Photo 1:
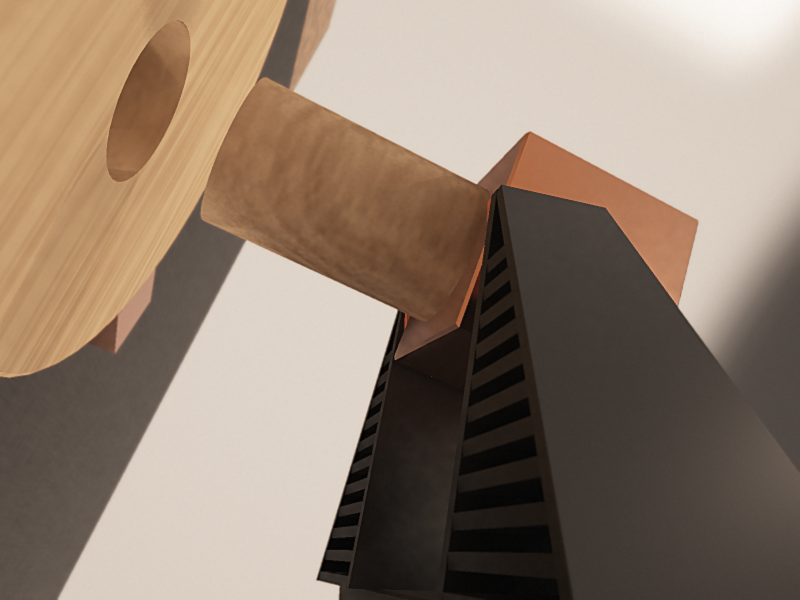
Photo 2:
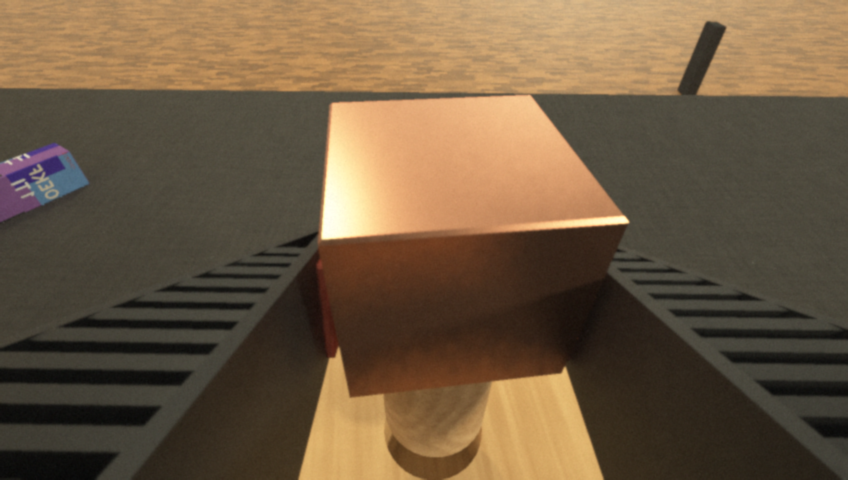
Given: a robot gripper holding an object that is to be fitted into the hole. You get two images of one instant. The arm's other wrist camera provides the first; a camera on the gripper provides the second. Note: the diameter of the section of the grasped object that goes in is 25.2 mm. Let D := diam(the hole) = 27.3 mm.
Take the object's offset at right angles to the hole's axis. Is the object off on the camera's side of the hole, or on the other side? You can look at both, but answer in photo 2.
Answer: the camera's side
